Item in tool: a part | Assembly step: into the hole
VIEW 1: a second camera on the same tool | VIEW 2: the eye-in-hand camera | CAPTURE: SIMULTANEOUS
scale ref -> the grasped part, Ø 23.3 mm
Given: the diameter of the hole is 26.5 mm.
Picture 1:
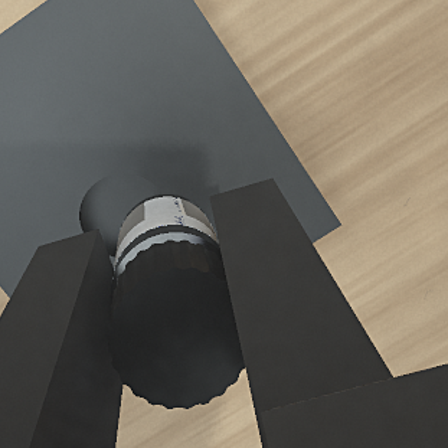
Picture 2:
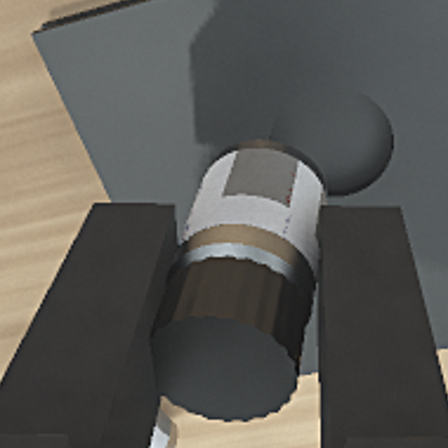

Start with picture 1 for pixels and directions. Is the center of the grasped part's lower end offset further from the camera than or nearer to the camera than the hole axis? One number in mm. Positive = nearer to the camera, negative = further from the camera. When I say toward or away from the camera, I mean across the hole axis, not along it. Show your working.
Picture 1: leading end at [165, 237], hole at [124, 216]
Picture 2: leading end at [267, 186], hole at [331, 144]
Let g be the gap along the axis, d the offset away from picture 1's camera, and s the offset to the right in picture 1
s ≈ 11.7 mm
In picture 1 it looks 3.3 mm out along the axis: 0.4 g + 0.91 d - 0.1 s = 3.3
In picture 2 it looks 7.8 mm out along the axis: 0.45 g - 0.81 d - 0.38 s = 7.8
Solving: g = 20.1 mm, d = -3.9 mm
Final answer: 3.9
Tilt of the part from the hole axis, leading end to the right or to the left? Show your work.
Leading end at [165, 237]
30 mm back along its center line: [174, 293]
If it were straight, that would be at [167, 312]
The difference has a component of 5.2 px to the right
At about 5.4 px/mm, that's 5.2 / 5.4 = 1.0 mm
Its rear end leans asin(1.0 / 30) = 2° that way, so its leading end points to the left
Final answer: Left
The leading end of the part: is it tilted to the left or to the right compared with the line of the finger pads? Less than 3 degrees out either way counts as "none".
Left
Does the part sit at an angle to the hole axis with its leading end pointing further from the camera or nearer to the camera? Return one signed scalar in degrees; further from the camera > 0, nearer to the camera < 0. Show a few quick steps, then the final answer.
If it were straight, the part would be seen about 26° from end-on
It's seen about 19° from end-on
Its rear end leans 26 - 19 = 7° nearer to the camera, so its leading end points further from the camera
Final answer: 7
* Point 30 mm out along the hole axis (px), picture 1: [113, 269]
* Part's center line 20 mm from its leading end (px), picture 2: [249, 255]
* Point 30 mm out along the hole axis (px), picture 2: [332, 220]
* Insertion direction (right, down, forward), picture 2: [0.03, -0.48, 0.88]
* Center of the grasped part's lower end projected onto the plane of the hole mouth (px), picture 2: [274, 139]
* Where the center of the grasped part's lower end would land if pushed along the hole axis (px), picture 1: [164, 206]
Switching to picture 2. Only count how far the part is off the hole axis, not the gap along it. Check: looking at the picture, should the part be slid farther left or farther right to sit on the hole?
Farther right
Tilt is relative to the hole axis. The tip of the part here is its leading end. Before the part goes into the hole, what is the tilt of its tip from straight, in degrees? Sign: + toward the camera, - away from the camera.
+6°
